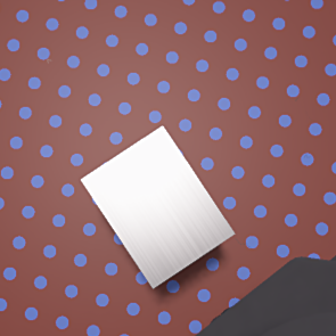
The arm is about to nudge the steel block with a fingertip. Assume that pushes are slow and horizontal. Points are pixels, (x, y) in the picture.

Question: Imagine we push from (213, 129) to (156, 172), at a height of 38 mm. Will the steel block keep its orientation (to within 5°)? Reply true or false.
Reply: false
